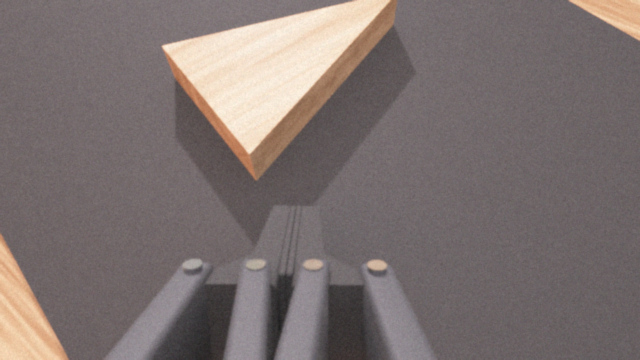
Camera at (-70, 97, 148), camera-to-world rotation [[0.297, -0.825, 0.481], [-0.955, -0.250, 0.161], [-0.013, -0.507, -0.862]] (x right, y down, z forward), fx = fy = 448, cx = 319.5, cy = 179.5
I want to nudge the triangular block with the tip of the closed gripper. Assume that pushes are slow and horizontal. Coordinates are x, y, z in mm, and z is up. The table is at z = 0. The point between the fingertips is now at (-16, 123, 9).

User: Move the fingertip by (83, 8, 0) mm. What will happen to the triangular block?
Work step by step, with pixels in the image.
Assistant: The push goes from (297, 237) to (341, 59).
In the image, it goes mostly up.
The center of mass is at (277, 73).
The push's line passes right of the center of mass.
Pushing up, right of the center of mass, turns it counterclockwise.
Answer: It slides, and turns counterclockwise by about 15° (seen from above).
